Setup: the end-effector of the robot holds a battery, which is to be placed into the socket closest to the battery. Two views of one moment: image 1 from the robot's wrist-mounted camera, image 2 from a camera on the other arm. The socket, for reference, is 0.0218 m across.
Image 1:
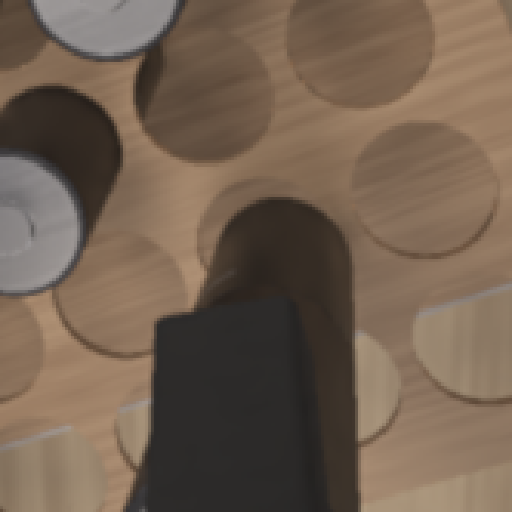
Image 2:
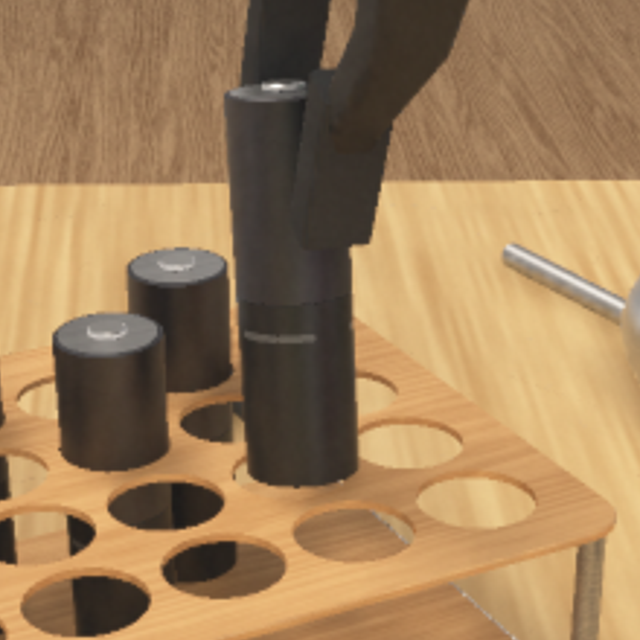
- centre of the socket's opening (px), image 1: (267, 244)
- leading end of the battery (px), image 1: (282, 265)
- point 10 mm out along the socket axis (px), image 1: (264, 279)
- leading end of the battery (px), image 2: (303, 469)
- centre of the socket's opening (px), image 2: (289, 471)
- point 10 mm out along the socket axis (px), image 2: (288, 423)
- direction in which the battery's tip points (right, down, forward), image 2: [0.06, 0.94, 0.34]
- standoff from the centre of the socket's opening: 1.5 mm
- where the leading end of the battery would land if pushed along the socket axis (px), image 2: (303, 476)
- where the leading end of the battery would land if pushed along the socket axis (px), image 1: (283, 260)
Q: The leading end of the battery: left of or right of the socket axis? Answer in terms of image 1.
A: right
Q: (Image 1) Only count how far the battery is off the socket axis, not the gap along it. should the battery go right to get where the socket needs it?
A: no
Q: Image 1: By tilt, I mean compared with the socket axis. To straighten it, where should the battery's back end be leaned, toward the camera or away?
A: It should be leaned away from the camera.
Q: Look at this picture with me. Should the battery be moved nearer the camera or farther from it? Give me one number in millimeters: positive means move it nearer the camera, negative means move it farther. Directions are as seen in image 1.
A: +2.2 mm
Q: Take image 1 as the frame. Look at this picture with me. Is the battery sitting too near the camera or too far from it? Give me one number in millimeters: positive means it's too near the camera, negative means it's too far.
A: -2.2 mm
